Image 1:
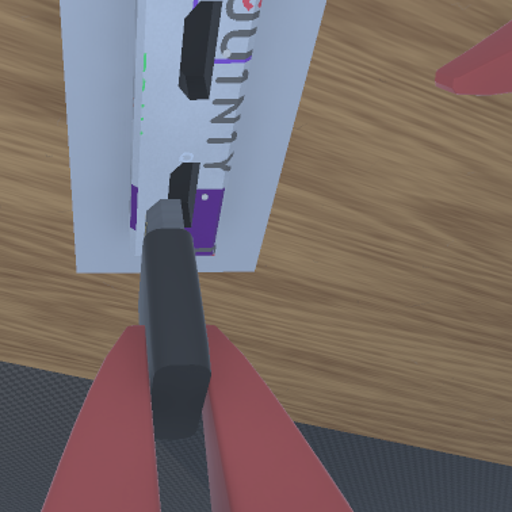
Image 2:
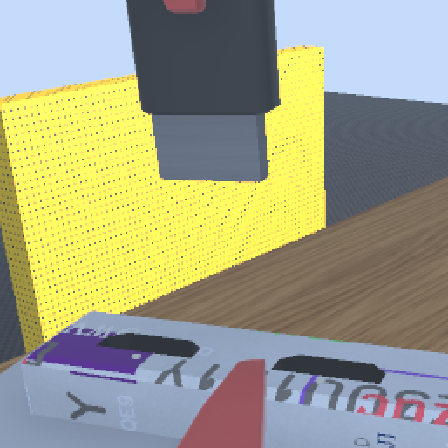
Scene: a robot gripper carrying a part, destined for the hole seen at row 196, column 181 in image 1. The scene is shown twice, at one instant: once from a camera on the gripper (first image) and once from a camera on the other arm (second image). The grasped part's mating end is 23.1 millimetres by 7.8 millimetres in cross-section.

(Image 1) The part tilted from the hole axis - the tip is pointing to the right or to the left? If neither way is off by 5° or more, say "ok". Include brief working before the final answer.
Tip at [159, 236]
50 mm back along its center line: [176, 404]
If it were straight, that would be at [173, 399]
The difference has a component of 2.0 px to the right
At about 5.05 px/mm, that's 2.0 / 5.05 = 0.4 mm
Its rear end leans asin(0.4 / 50) = 0° that way
=> ok

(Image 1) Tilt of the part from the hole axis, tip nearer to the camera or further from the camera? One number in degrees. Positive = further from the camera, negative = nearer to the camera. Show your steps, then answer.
Tip at [159, 236]
50 mm back along its center line: [176, 404]
If it were straight, that would be at [173, 399]
The difference has a component of 4.5 px further from the camera
At about 2.81 px/mm, that's 4.5 / 2.81 = 1.6 mm
Its rear end leans asin(1.6 / 50) = 2° that way, so its tip points nearer to the camera
=> -2

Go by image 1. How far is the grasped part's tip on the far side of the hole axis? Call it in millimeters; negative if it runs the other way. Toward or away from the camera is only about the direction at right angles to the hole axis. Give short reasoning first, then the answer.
Image 1: tip at [159, 236], hole at [181, 196]
Image 2: tip at [216, 176], hole at [151, 344]
Let g be the gap along the axis, d the offset away from image 1's camera, and s the offset to the right in image 1
s ≈ -7.2 mm
In image 1 it looks 8.5 mm out along the axis: 0.59 g + 0.8 d + 0.03 s = 8.5
In image 2 it looks 33.7 mm out along the axis: 0.91 g + 0.14 d - 0.38 s = 33.7
Solving: g = 36.5 mm, d = -16.0 mm
=> -16.0

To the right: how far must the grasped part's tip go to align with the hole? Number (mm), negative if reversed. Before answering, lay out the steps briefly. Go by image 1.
Tip at [159, 236], hole at [181, 196]
Gap along the axis ≈ 36.5 mm
Pushed straight in, it lands at [152, 154]
Its miss has a component of 24.3 px to the left
Scale that way ≈ 3.38 px/mm
Offset = 24.3 / 3.38 = 7.2 mm
=> 7.2

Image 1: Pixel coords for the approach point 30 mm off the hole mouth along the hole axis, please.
[190, 262]

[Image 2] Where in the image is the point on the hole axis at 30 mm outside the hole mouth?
[136, 214]

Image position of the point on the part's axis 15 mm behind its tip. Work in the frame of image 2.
[209, 101]

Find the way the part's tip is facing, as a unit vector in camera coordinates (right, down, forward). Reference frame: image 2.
[0.06, 0.86, 0.50]

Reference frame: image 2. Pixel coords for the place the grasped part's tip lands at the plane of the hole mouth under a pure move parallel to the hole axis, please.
[227, 334]
